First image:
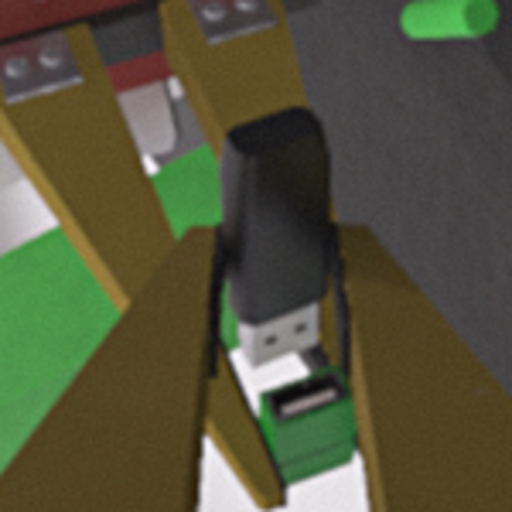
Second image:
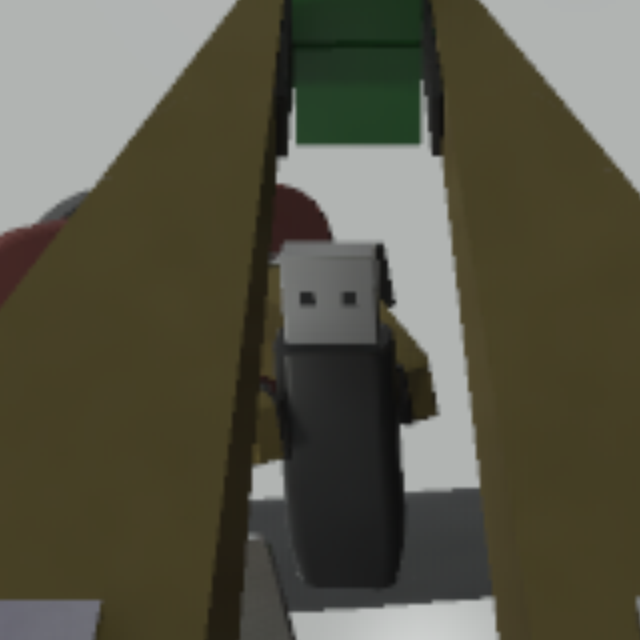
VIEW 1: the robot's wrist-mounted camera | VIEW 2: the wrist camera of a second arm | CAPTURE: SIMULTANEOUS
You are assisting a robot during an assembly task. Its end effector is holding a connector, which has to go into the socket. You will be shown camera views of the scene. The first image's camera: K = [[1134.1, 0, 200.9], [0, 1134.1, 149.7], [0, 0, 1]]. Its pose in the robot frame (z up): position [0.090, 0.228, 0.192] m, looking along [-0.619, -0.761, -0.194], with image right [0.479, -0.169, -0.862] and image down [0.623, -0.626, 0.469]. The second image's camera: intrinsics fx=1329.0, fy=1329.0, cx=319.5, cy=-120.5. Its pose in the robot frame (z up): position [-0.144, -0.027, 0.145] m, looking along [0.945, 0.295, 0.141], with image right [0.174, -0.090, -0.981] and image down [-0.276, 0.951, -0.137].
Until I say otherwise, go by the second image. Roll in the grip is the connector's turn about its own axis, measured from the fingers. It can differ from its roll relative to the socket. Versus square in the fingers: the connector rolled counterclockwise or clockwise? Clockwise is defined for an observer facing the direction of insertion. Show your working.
Across its tip, its midline runs from (280, 249) to (374, 248)
Square in the fingers, that would run from (282, 258) to (371, 238)
So it's rolled about 27° counterclockwise
Final answer: Counterclockwise
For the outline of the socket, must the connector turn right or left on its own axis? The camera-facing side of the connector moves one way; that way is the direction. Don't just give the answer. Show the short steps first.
Across its tip, its midline runs from (280, 249) to (374, 248)
Matched to the socket, that would run from (280, 251) to (374, 246)
So it's rolled about 6° left
Final answer: Right
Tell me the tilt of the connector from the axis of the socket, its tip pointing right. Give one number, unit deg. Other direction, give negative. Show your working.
Tip at (327, 248)
30 mm back along its center line: (342, 462)
If it were straight, that would be at (332, 447)
The difference has a component of 9.8 px right
At about 7.57 px/mm, that's 9.8 / 7.57 = 1.3 mm
Its tail end leans asin(1.3 / 30) = 2° that way, so its tip points left
Final answer: -2
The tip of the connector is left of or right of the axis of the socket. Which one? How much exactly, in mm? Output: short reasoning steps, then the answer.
Tip at (327, 248), socket at (359, 132)
Gap along the axis ≈ 15.5 mm
Pushed straight in, it lands at (324, 137)
Its miss has a component of 34.6 px left
Scale that way ≈ 8.05 px/mm
Offset = 34.6 / 8.05 = 4.3 mm
Final answer: Left, 4.3 mm
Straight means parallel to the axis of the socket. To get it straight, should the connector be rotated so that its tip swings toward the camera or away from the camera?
Toward the camera
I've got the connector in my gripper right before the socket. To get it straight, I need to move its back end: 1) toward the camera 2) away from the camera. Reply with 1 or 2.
2
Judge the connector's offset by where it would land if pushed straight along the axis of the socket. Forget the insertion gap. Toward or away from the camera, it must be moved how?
Away from the camera
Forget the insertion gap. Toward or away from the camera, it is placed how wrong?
Too much toward the camera
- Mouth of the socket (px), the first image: (307, 395)
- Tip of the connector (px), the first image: (279, 347)
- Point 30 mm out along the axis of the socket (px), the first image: (307, 293)
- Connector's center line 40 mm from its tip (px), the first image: (275, 162)
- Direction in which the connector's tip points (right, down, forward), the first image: [0.06, 0.75, 0.65]
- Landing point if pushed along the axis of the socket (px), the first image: (281, 397)
